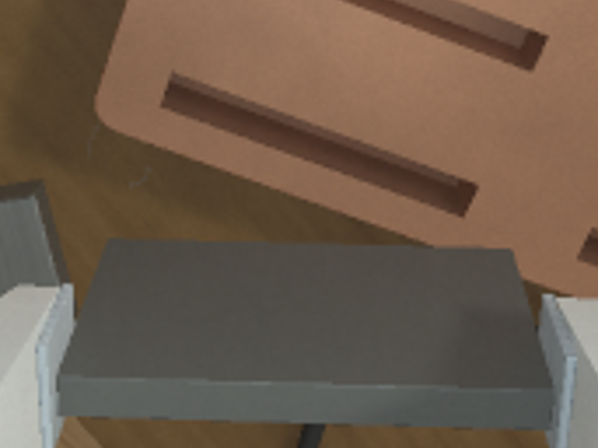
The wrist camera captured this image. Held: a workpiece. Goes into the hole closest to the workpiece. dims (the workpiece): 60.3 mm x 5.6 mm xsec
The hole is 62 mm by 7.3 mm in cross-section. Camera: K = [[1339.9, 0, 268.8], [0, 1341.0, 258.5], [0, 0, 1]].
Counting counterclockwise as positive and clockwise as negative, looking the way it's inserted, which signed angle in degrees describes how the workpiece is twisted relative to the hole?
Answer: 20°
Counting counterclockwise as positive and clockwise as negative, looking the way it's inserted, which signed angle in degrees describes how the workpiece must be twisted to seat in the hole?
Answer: -20°
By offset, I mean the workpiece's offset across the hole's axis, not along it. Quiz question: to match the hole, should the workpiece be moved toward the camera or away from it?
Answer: Away from it
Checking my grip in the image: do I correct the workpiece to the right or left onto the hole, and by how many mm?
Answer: Right, 1.5 mm
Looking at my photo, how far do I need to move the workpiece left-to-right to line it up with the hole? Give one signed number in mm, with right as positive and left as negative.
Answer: +1.5 mm
